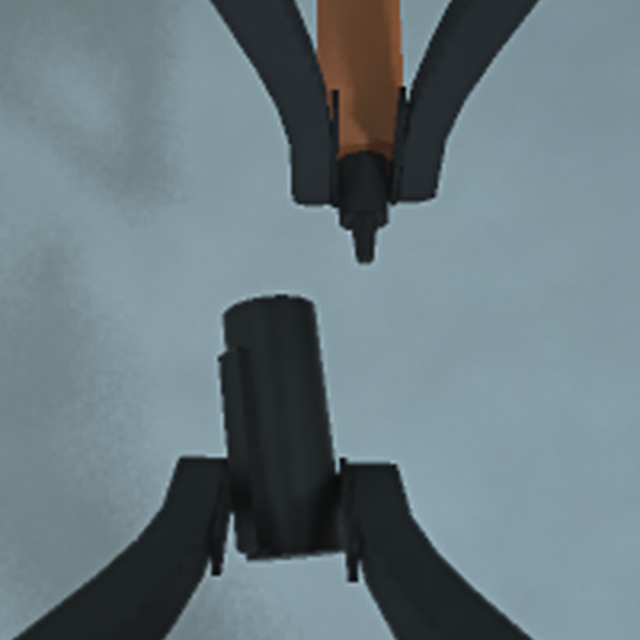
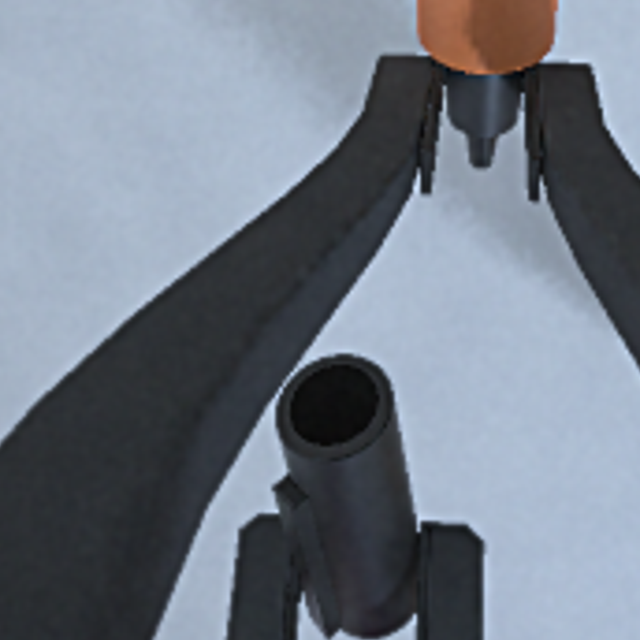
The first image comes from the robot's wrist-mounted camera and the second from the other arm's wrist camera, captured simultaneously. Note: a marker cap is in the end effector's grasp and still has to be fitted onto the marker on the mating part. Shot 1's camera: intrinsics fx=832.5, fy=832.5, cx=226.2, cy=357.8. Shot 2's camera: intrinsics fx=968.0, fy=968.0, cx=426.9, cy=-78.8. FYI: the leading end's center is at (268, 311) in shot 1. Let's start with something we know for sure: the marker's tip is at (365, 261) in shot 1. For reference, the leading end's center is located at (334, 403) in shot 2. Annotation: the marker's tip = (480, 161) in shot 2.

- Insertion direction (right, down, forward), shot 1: [0.02, -0.96, 0.27]
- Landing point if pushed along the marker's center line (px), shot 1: (269, 206)
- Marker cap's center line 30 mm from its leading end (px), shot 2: (365, 542)
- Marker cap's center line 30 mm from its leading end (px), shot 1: (289, 492)
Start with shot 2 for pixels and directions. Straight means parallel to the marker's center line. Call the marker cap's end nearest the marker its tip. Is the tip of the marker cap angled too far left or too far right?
Too far left
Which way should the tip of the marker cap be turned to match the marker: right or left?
Right
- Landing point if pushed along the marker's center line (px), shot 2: (327, 298)
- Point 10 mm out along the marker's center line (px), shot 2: (478, 214)
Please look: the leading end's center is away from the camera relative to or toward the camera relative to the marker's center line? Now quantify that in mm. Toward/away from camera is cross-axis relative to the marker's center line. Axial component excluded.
Toward, 23.8 mm
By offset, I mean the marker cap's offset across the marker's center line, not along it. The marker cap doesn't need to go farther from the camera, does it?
Yes, it does.
